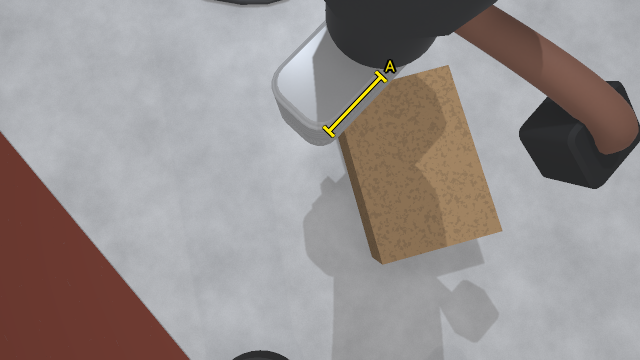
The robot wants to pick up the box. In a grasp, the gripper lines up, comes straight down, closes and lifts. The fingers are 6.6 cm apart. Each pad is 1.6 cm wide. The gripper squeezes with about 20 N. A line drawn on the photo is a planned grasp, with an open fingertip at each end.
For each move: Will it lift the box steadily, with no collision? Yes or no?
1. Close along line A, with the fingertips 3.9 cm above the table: No
